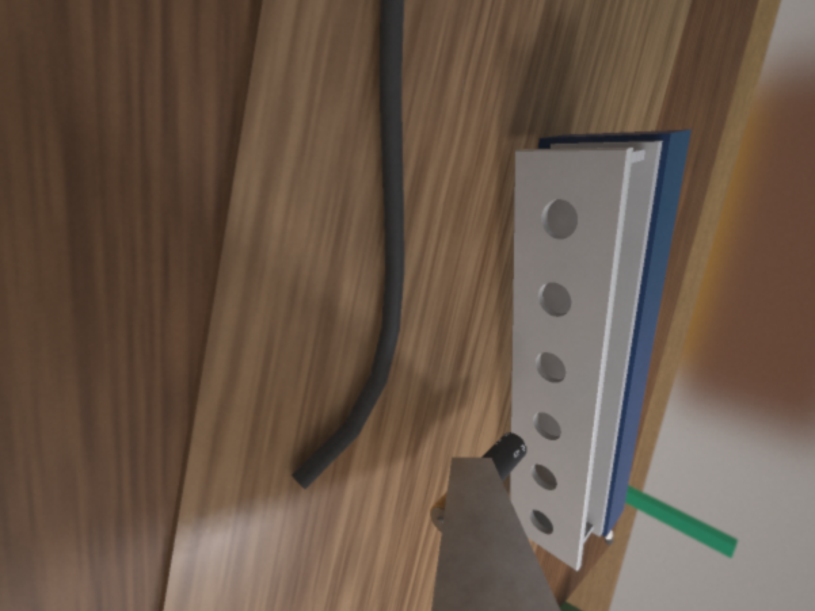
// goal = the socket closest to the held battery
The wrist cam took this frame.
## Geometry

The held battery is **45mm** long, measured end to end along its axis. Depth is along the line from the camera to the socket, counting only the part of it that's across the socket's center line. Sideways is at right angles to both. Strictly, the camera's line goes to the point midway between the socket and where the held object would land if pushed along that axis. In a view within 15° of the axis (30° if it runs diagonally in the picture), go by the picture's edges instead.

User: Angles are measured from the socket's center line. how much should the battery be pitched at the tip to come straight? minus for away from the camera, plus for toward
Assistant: +7°
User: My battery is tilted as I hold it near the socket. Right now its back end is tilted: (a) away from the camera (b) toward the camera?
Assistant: b
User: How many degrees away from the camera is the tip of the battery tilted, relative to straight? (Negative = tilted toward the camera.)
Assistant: 7°
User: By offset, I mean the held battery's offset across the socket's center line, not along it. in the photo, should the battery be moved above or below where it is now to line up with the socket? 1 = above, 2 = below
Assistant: 2
